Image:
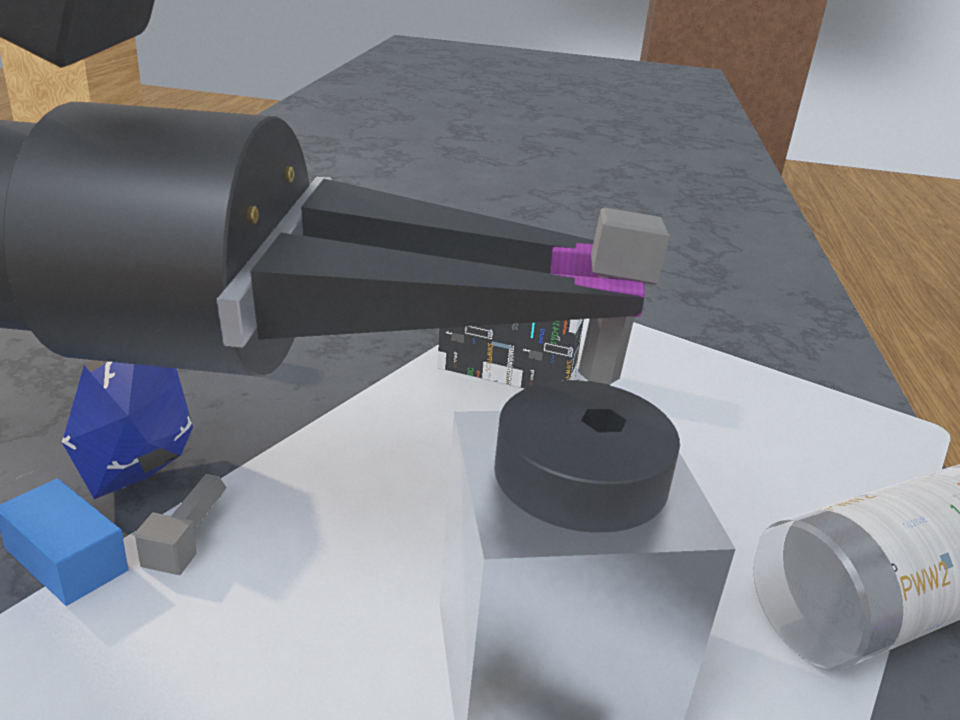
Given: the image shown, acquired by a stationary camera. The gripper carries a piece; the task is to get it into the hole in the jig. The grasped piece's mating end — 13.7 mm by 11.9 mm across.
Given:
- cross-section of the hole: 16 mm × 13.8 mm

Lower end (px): [598, 376]
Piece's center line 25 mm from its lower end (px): [615, 304]
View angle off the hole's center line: 58°
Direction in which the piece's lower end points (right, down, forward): [-0.15, 0.90, 0.40]
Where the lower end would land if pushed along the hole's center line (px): [590, 421]

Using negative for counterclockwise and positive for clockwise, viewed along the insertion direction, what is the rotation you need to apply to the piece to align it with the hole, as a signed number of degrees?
-14°

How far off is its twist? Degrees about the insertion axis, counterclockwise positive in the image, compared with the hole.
-14

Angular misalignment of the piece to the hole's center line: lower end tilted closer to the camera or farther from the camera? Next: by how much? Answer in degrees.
6° closer

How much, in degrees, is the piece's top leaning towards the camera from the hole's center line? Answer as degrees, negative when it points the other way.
-6

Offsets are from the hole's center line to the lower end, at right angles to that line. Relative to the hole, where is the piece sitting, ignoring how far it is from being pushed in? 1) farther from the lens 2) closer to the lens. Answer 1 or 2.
2

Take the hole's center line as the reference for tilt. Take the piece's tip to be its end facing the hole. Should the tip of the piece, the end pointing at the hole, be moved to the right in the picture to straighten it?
Yes

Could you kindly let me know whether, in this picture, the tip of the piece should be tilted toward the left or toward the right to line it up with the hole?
The tip should be tilted toward the right.
